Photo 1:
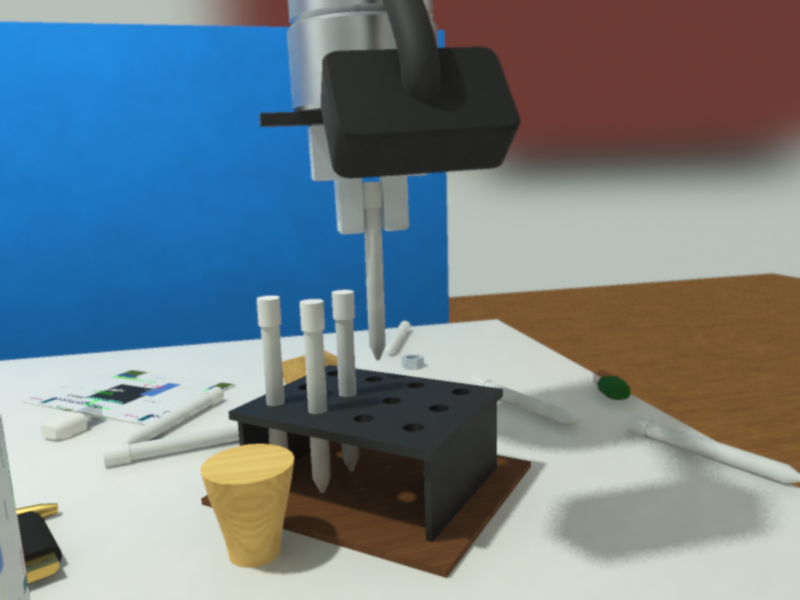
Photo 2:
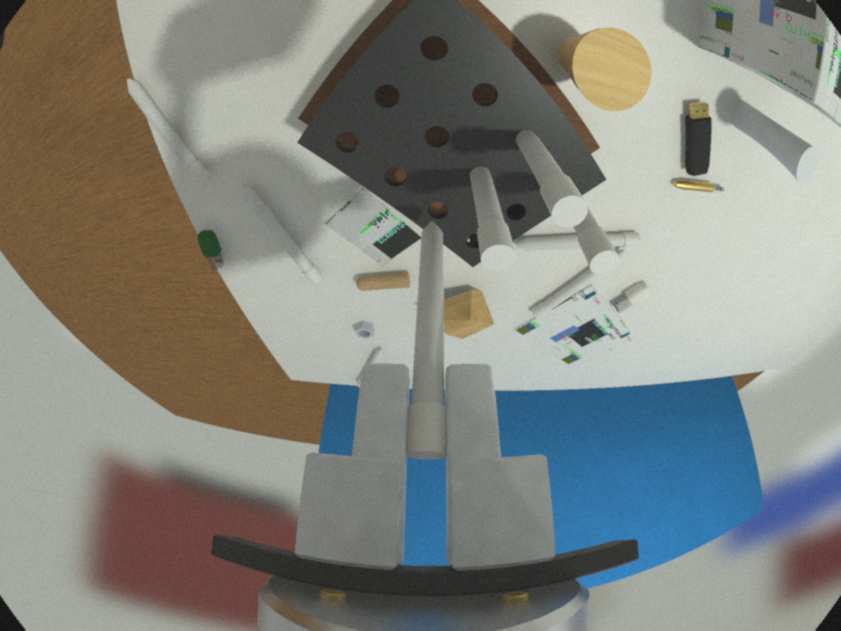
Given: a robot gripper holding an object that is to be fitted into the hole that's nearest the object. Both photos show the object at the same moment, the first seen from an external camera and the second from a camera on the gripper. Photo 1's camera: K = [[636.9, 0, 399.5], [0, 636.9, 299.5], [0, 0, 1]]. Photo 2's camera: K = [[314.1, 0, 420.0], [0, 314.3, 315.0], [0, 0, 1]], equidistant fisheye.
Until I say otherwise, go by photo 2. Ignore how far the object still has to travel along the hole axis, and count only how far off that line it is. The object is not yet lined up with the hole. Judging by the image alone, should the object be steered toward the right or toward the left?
Toward the right

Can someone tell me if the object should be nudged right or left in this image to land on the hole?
It should be nudged right.

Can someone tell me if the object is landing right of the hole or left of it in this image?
It's landing left of it.
